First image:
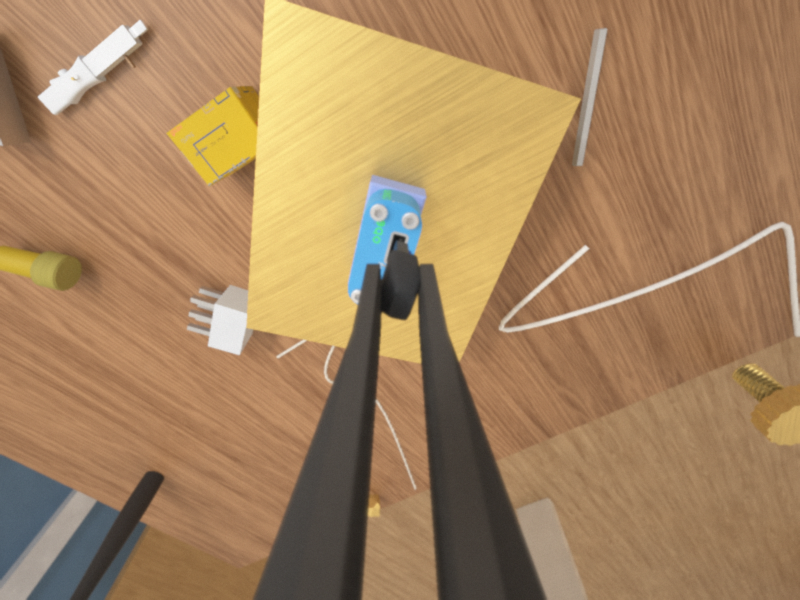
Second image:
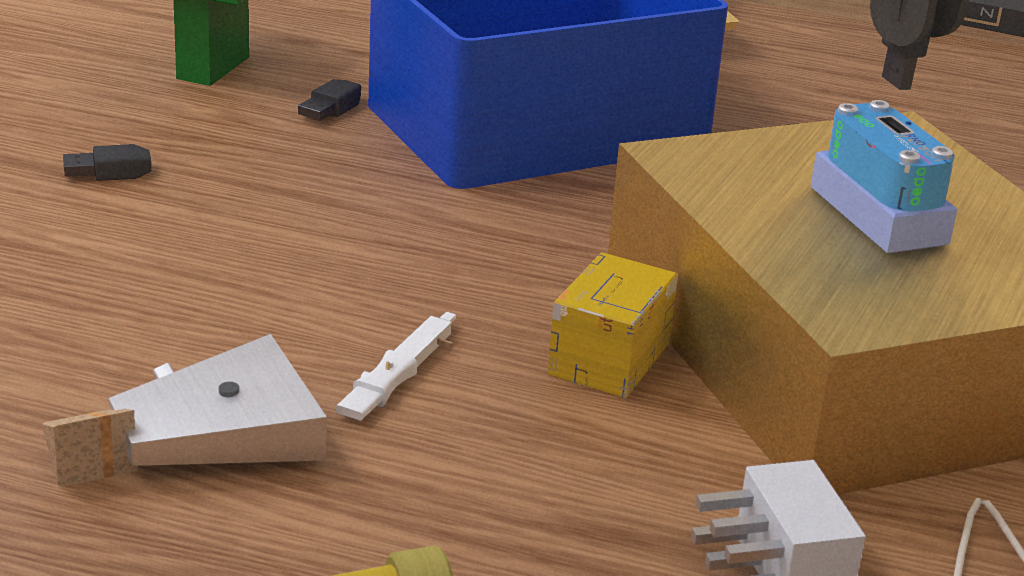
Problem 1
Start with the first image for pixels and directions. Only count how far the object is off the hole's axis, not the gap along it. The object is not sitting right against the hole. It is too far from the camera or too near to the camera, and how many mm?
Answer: Too near to the camera, by 3 mm.
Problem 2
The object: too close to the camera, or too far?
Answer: Too close
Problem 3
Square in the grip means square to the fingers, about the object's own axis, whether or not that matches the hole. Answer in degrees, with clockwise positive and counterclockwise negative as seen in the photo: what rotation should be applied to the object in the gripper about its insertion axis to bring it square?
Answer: -17°
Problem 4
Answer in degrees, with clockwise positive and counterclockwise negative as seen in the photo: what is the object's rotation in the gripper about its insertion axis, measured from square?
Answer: +17°
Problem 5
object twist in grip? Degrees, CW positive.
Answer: +17°
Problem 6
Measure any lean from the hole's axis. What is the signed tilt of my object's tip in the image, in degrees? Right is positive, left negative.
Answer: -2°
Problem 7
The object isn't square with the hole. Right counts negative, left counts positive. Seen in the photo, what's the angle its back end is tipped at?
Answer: -2°
